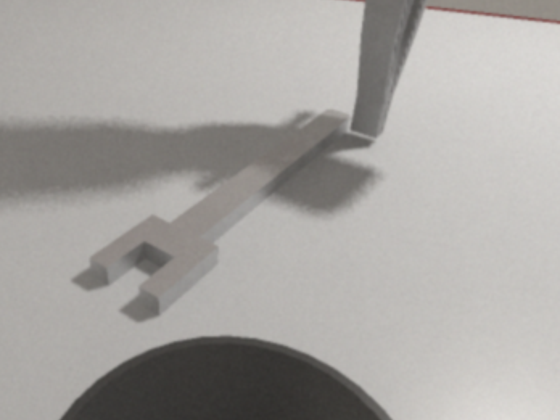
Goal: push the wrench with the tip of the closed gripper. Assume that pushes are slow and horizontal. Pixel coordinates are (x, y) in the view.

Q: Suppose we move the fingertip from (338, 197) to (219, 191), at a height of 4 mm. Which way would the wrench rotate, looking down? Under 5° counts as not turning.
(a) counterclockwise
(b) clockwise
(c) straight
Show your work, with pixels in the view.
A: In the view, it goes mostly left.
The center of mass is at (248, 188).
The push's line passes through the center of mass.
Pushing left, through the center of mass, slides it with almost no turn.
Answer: c
